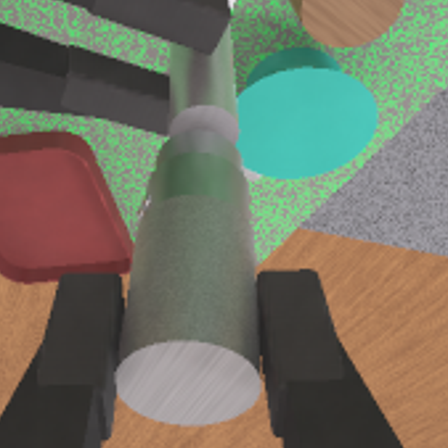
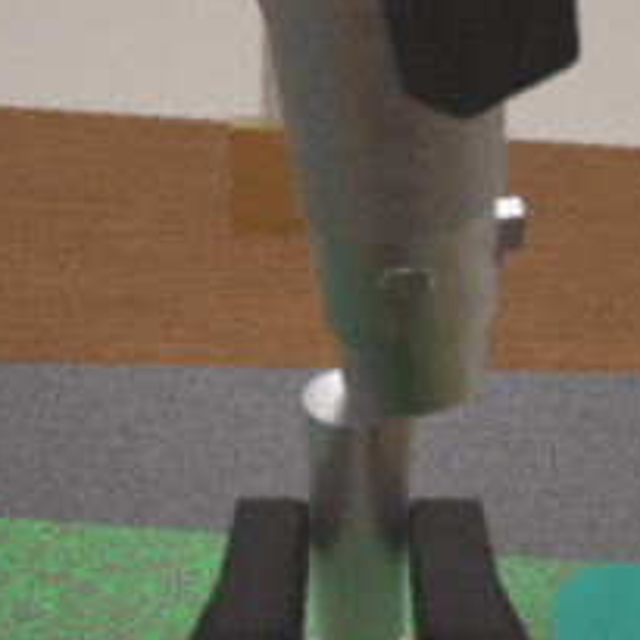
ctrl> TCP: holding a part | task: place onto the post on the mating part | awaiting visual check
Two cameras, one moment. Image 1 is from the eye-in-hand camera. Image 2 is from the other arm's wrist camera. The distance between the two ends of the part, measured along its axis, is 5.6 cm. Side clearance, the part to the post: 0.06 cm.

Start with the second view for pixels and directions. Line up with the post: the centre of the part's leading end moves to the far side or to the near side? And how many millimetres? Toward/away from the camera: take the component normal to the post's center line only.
Near side, 2 mm
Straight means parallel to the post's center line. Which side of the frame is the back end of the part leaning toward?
Left
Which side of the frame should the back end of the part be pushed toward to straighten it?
Right
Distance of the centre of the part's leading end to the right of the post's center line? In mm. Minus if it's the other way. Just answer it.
7
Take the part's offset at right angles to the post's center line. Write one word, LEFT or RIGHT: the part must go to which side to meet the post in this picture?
LEFT
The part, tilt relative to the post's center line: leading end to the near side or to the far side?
Far side
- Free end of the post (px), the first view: (204, 133)
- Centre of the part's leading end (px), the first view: (199, 166)
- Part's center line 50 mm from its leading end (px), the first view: (189, 354)
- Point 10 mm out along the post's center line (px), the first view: (205, 167)
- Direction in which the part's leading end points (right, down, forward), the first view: [0.03, -0.71, 0.71]
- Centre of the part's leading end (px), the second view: (412, 372)
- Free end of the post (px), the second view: (359, 396)
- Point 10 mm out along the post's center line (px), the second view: (359, 324)
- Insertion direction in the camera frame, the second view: [0.00, 0.78, 0.63]
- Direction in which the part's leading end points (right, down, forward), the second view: [0.11, 0.70, 0.70]
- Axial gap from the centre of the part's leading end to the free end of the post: 2 mm
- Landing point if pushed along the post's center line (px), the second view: (412, 388)
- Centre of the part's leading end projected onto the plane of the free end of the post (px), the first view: (198, 159)
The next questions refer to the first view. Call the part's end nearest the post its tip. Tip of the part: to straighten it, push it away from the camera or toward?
Toward
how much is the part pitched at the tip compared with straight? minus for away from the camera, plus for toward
-8.5°
